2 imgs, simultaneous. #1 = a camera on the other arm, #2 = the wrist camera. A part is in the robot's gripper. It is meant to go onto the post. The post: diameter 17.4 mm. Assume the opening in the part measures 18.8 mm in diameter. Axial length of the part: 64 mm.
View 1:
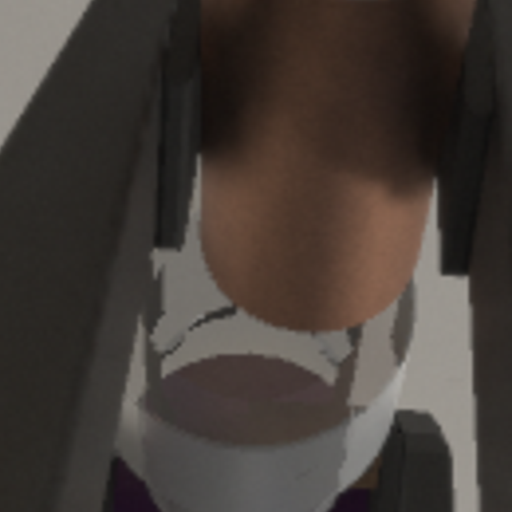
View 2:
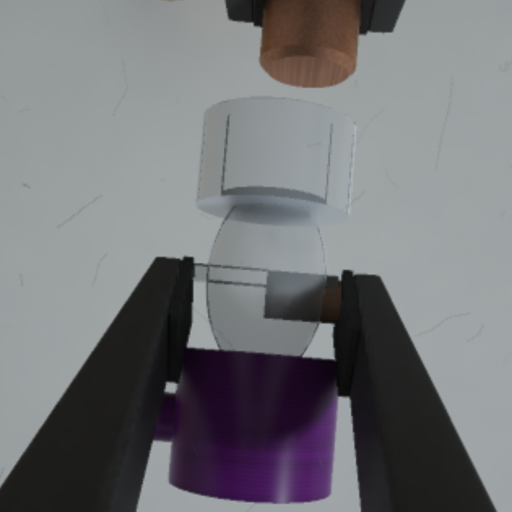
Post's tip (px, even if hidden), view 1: (309, 240)
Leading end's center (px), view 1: (254, 295)
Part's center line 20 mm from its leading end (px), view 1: (248, 394)
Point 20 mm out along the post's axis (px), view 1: (297, 350)
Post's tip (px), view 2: (307, 72)
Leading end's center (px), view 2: (279, 123)
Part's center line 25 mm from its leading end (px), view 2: (268, 262)
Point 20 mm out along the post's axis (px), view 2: (298, 183)
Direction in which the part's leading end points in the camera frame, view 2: [0.08, -1.00, 0.05]
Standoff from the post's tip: 9.6 mm
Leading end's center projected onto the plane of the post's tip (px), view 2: (284, 70)
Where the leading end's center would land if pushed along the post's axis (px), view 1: (258, 239)

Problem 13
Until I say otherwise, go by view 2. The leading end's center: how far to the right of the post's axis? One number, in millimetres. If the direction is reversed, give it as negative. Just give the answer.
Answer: -4.1

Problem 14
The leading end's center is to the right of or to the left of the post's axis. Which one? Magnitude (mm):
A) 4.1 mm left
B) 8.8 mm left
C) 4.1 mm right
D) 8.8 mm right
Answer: A

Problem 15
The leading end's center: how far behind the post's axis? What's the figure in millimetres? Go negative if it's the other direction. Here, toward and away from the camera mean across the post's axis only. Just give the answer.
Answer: -0.3

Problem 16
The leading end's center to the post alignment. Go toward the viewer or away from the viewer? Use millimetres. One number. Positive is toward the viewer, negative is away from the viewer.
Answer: -0.3
